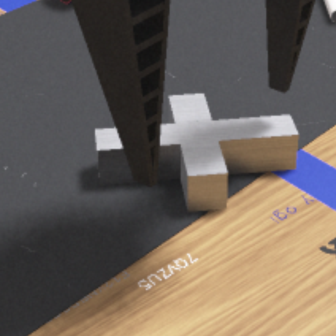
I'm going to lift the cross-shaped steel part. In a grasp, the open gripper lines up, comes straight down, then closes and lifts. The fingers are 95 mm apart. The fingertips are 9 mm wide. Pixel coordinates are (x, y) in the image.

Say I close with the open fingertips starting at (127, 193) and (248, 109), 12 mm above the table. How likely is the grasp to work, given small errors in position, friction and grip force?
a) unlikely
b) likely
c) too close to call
b
